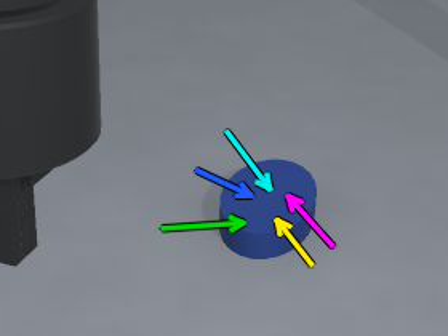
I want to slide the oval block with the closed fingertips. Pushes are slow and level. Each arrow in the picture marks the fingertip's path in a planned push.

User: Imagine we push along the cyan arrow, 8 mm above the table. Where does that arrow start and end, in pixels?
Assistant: From [227, 131] to [269, 188]

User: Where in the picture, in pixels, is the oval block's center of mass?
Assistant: [268, 206]

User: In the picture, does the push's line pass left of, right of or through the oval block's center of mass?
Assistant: Right of it

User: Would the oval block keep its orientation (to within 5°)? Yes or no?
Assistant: No
